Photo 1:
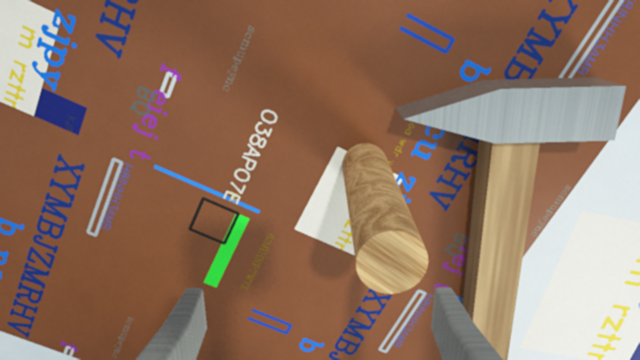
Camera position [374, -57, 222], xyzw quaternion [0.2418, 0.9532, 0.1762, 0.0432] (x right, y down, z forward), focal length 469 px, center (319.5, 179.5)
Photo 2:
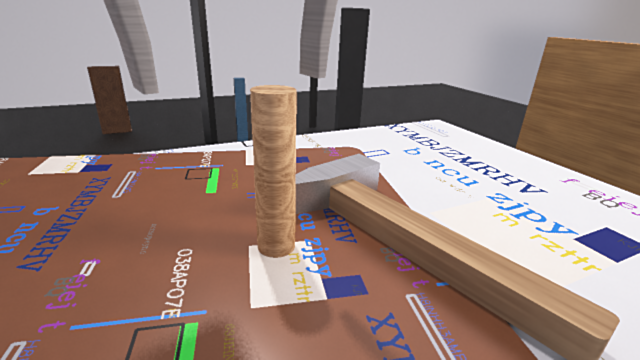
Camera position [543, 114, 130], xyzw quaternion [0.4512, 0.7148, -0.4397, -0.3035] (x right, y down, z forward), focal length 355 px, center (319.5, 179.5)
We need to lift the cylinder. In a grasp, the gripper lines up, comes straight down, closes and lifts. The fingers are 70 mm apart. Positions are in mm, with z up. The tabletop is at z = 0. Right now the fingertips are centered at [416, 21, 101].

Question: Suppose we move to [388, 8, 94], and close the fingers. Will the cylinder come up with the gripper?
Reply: No

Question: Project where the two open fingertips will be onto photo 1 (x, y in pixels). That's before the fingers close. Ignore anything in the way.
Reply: [266, 225] and [496, 225]

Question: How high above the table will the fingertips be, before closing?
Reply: 94 mm

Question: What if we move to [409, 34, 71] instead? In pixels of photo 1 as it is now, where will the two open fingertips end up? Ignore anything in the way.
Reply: [257, 277] and [444, 277]

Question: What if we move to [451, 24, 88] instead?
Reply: [135, 333] and [336, 333]

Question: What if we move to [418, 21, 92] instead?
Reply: [206, 293] and [420, 293]

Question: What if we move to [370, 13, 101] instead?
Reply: [323, 226] and [568, 225]
